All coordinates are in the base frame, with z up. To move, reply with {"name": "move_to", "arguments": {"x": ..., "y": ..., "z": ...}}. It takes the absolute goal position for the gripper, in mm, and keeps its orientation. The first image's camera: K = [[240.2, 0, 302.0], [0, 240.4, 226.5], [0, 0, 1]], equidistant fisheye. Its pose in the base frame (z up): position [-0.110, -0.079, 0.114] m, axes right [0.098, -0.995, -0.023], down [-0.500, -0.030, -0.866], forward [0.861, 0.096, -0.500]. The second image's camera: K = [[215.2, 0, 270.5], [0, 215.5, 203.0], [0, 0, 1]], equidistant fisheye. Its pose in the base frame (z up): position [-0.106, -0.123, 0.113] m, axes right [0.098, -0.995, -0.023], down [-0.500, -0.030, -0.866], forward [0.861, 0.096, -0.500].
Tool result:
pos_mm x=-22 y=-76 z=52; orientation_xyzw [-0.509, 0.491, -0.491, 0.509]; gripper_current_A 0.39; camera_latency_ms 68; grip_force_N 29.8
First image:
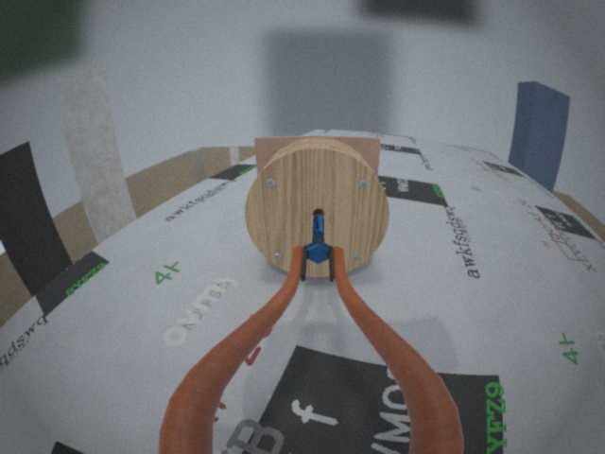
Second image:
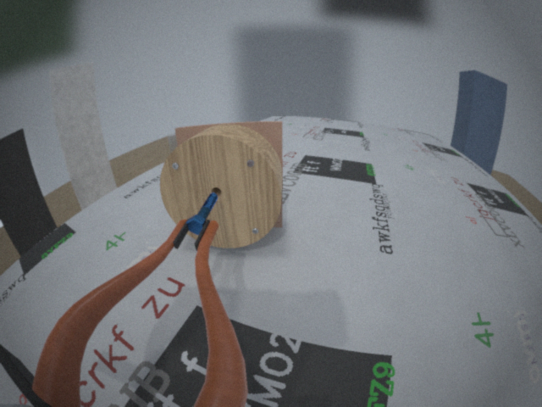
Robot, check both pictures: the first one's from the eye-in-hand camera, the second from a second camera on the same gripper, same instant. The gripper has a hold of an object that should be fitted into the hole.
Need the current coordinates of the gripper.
x=-22 y=-76 z=52
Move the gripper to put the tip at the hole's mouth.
{"name": "move_to", "arguments": {"x": -16, "y": -76, "z": 52}}
